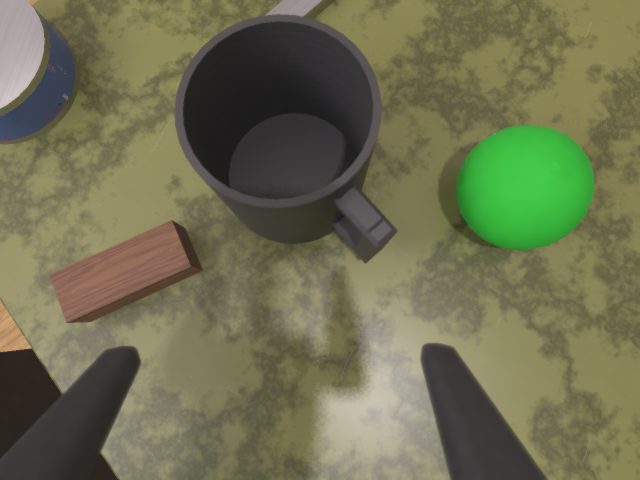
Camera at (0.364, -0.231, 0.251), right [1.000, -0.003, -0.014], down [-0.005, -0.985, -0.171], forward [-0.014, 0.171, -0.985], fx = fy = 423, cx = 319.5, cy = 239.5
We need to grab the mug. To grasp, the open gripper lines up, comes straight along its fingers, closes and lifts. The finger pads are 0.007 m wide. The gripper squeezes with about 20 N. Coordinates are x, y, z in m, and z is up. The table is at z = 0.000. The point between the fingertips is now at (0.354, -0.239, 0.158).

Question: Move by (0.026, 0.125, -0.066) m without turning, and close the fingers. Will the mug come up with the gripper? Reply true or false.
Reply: false

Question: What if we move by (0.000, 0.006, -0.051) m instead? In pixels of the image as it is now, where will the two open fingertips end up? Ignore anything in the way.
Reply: (206, 321) and (386, 319)
